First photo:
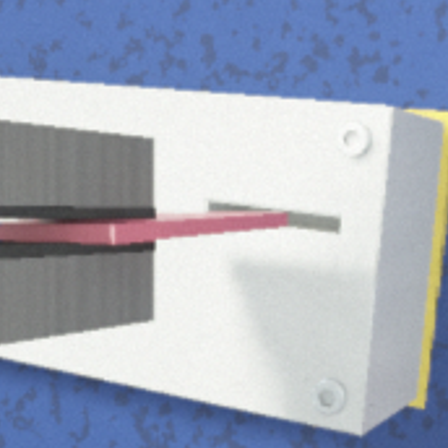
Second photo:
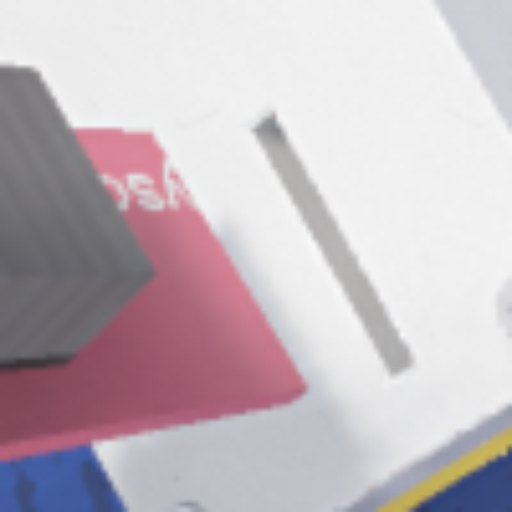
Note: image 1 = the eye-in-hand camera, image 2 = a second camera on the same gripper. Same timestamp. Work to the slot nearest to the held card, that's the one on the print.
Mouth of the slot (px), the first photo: (270, 217)
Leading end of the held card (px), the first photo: (219, 219)
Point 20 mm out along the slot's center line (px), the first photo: (197, 220)
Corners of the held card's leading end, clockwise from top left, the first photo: (155, 212), (288, 212), (288, 227), (156, 226)
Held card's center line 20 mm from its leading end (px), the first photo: (114, 227)
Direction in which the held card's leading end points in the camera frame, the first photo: [0.42, -0.04, 0.91]
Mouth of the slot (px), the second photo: (328, 245)
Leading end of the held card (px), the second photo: (221, 264)
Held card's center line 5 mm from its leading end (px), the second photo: (175, 267)
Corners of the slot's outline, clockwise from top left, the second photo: (246, 129), (268, 113), (412, 365), (389, 380)
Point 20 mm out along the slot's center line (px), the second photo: (175, 273)
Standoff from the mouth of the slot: 14.5 mm
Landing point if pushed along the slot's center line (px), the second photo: (327, 245)
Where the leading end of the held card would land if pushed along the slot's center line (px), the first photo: (270, 217)
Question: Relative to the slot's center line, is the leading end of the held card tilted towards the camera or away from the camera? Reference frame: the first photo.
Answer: Towards
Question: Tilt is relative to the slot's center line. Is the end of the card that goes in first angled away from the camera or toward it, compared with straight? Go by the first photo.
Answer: toward
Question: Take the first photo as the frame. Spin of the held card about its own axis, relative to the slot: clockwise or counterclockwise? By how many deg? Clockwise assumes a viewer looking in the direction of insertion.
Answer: 6° counterclockwise
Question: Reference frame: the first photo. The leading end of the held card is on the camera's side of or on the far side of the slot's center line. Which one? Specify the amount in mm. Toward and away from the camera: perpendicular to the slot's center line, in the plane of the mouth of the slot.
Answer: 0.1 mm to the far side
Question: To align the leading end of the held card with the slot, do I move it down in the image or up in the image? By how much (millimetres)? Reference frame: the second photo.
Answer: 0.1 mm down
